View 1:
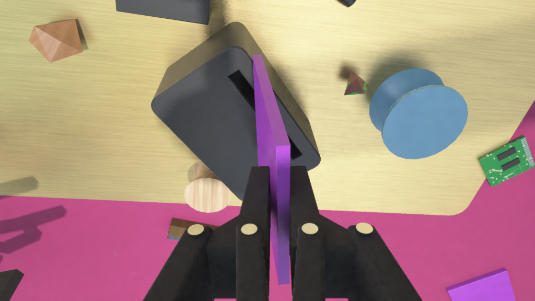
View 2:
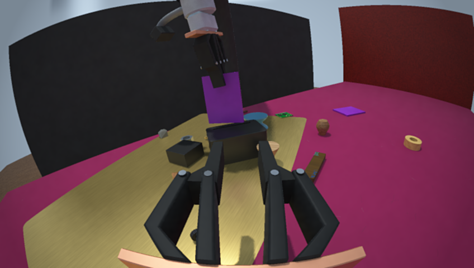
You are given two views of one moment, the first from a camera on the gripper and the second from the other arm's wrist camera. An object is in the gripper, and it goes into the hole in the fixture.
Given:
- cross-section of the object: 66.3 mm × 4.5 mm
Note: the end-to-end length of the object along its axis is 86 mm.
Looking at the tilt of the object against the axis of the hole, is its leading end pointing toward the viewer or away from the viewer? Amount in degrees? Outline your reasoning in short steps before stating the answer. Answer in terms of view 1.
If it were straight, the object would be seen about 29° from end-on
It's seen about 28° from end-on
Its tail end leans 29 - 28 = 1° toward the viewer, so its leading end points away from the viewer
=> 1° away
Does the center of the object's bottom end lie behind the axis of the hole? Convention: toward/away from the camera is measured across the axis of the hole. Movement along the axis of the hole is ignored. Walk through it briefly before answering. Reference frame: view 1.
View 1: leading end at (259, 113), hole at (268, 118)
View 2: leading end at (226, 122), hole at (231, 125)
Let g be the gap along the axis, d the offset away from view 1's camera, and s the offset to the right in view 1
s ≈ -4.7 mm
In view 1 it looks -3.6 mm out along the axis: 0.5 g + 0.86 d + 0.02 s = -3.6
In view 2 it looks 6.1 mm out along the axis: 0.94 g - 0.1 d + 0.32 s = 6.1
Solving: g = 7.2 mm, d = -8.3 mm
=> No
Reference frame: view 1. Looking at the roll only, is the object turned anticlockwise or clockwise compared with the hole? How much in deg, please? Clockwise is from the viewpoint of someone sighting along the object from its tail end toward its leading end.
31° clockwise
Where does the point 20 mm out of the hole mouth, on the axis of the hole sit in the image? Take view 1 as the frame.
(270, 137)
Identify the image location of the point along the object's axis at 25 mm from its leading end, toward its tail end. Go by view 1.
(264, 136)
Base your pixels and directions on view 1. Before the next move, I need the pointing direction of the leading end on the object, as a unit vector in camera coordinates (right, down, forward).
[-0.12, -0.54, 0.83]
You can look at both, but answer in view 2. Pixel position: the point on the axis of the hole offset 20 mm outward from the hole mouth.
(230, 114)
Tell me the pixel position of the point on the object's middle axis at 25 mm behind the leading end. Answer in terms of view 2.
(224, 109)
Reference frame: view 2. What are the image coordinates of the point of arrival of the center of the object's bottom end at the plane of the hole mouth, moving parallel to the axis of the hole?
(226, 126)
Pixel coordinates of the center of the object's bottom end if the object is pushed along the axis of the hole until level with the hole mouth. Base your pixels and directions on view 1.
(259, 107)
